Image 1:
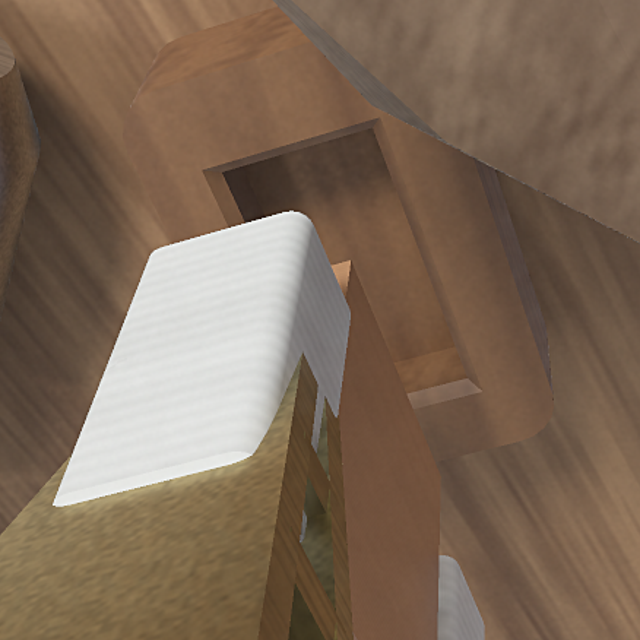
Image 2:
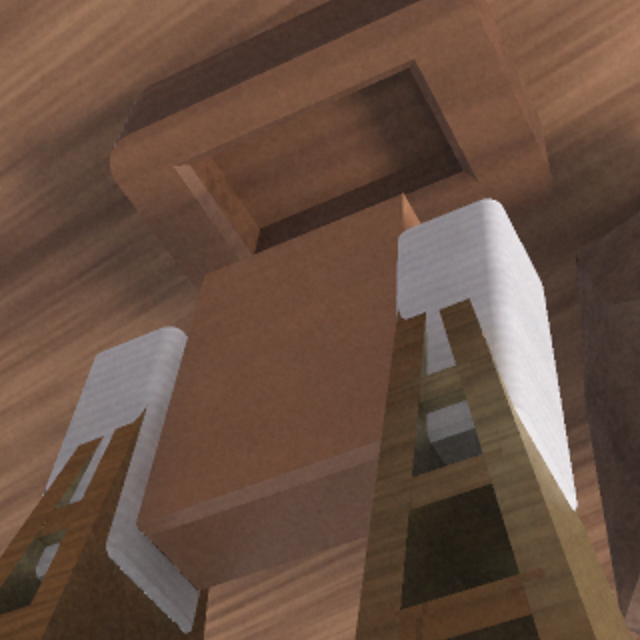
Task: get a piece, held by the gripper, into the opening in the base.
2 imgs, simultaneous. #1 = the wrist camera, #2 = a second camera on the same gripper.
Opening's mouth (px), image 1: [350, 287]
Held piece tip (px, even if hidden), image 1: [348, 381]
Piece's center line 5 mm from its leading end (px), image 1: [344, 420]
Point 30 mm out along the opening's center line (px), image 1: [320, 510]
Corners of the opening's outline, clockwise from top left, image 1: [219, 178], [371, 133], [467, 385], [331, 419]
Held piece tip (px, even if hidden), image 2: [323, 263]
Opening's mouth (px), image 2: [326, 173]
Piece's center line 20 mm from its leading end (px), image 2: [305, 406]
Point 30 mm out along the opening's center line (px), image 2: [301, 355]
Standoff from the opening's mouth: 15 mm
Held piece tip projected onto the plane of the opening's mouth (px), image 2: [333, 180]
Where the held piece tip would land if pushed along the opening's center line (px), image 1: [361, 281]
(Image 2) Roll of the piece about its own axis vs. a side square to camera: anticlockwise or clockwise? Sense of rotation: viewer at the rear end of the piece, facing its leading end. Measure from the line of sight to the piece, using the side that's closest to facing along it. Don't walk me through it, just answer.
Anticlockwise
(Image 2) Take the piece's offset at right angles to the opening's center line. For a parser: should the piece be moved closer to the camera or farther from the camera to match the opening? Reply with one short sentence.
It should be moved closer to the camera.
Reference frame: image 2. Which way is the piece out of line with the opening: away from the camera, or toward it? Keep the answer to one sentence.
It is out of line away from the camera.
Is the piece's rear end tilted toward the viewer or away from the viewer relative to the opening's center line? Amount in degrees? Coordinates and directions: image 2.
0°
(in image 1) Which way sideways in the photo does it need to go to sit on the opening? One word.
left
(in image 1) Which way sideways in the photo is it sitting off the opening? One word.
right
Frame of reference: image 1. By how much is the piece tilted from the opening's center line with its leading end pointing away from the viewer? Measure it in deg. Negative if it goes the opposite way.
0
